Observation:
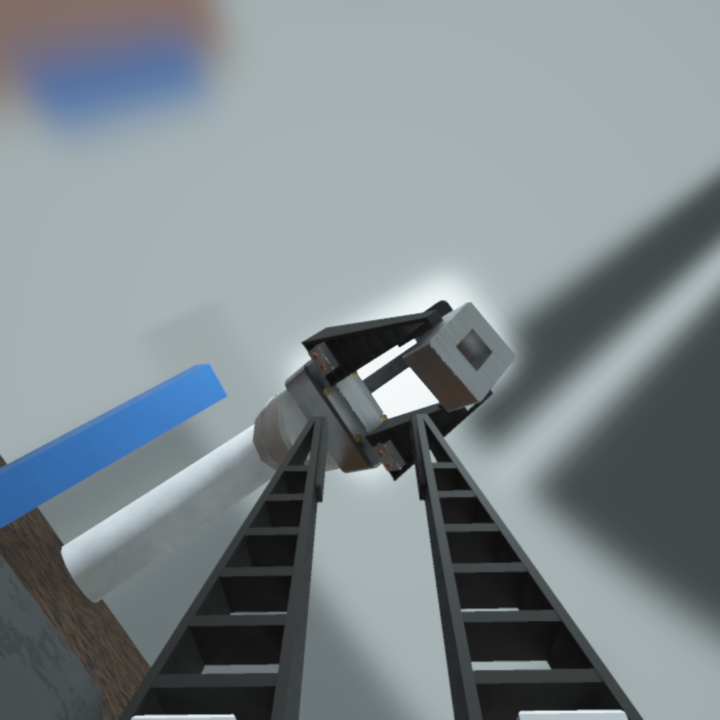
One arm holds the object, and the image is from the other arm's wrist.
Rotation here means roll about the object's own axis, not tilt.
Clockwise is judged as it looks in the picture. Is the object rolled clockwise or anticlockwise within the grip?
anticlockwise

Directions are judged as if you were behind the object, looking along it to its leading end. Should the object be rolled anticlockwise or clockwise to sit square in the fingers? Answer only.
anticlockwise

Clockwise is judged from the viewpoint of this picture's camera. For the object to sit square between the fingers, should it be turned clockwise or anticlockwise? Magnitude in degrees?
8° clockwise

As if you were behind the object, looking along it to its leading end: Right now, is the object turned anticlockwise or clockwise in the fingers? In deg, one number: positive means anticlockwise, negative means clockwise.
-8
